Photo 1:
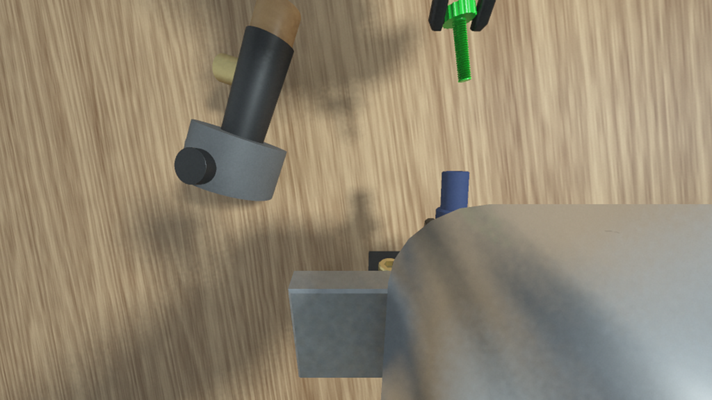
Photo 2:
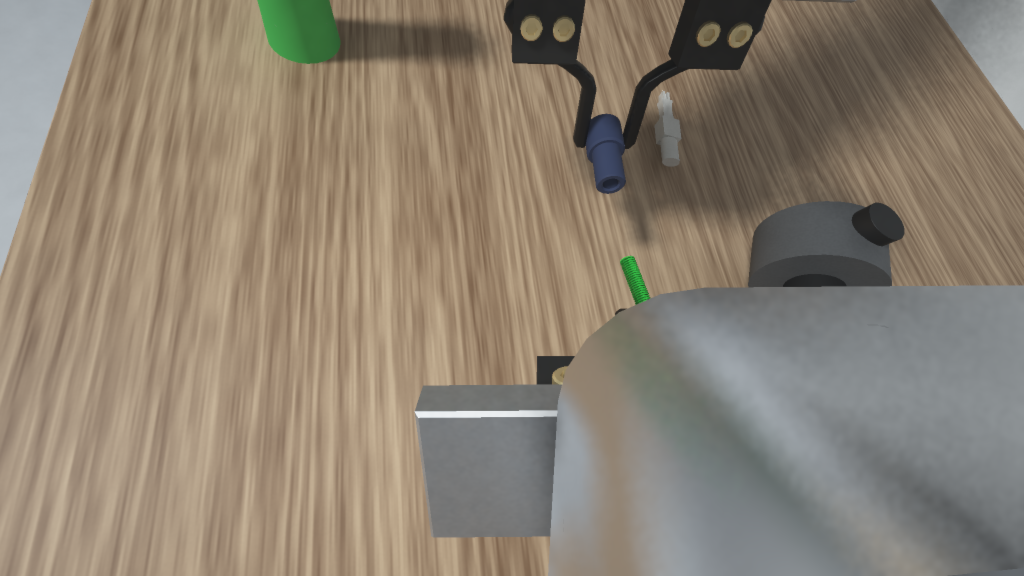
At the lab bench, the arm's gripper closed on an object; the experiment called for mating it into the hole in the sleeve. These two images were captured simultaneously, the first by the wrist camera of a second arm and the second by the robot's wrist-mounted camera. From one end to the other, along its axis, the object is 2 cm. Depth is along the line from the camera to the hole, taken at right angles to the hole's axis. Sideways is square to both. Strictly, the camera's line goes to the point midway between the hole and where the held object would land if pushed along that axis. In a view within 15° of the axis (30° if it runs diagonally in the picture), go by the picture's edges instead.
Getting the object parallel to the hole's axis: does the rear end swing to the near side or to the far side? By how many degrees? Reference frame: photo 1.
Far side, 6°
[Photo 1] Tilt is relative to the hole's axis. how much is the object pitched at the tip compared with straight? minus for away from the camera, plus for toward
-6°
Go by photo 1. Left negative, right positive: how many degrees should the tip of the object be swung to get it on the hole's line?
-8°
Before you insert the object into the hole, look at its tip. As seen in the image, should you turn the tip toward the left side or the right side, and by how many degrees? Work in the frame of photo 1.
The left side, 8 degrees
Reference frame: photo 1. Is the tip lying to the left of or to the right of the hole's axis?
Right
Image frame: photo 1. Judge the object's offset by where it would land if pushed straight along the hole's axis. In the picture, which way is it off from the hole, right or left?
right
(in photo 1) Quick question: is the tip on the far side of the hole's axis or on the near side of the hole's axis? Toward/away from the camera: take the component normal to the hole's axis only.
Near side
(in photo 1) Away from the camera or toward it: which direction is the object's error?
Toward the camera.
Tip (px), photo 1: [464, 80]
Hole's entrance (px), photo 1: [455, 171]
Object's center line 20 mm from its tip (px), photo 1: [457, 9]
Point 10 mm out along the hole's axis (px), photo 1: [456, 141]
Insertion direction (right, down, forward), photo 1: [0.01, 0.99, 0.15]
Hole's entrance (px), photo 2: [610, 185]
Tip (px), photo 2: [627, 259]
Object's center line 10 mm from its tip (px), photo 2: [639, 292]
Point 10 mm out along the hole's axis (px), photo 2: [615, 212]
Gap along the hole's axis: 27.9 mm
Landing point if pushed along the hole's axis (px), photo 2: [613, 176]
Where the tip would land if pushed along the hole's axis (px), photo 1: [460, 171]
